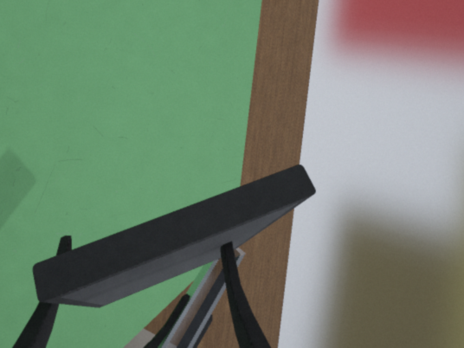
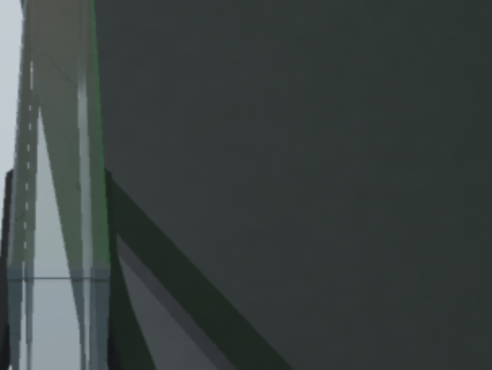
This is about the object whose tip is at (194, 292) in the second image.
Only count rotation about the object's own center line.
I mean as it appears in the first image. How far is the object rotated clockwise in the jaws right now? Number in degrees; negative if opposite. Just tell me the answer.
-21
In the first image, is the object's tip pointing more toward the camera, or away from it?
away
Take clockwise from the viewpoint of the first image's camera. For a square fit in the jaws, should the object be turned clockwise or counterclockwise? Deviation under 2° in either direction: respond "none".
clockwise
